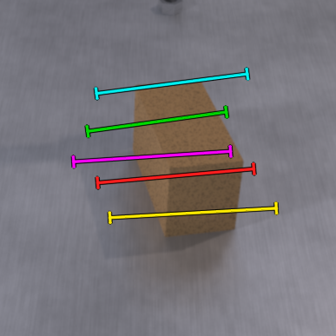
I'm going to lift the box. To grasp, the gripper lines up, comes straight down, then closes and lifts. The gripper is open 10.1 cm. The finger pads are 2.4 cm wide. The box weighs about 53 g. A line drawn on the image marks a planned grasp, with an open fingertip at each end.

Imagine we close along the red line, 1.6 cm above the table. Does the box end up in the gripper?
Yes.
